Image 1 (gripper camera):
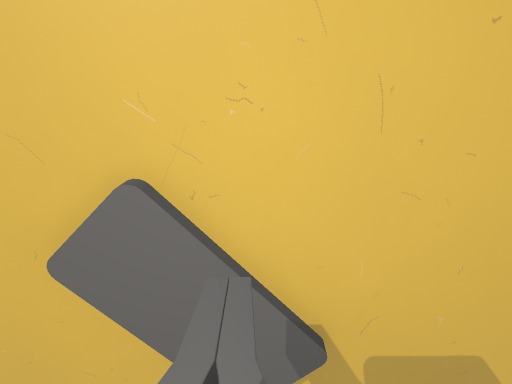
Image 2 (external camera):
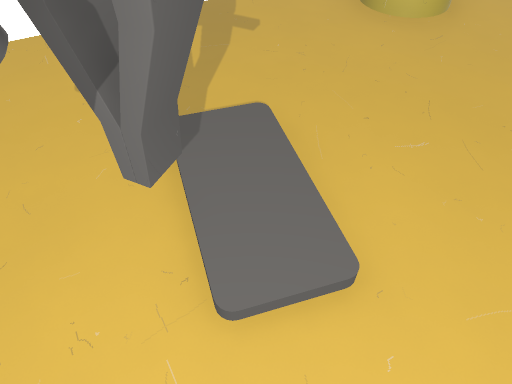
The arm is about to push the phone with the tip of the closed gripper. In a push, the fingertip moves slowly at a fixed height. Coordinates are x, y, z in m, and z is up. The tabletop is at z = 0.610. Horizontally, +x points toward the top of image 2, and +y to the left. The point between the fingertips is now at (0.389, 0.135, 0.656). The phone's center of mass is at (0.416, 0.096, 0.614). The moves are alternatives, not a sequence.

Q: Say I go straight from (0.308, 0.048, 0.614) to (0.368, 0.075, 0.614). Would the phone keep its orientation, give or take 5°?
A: Yes.

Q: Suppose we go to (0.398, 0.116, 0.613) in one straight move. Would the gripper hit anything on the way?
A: Yes

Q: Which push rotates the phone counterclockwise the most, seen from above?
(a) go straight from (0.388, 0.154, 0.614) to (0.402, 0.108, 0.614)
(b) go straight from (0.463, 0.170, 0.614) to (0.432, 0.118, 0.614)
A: (a)

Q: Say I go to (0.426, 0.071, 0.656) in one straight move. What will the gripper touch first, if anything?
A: Nothing
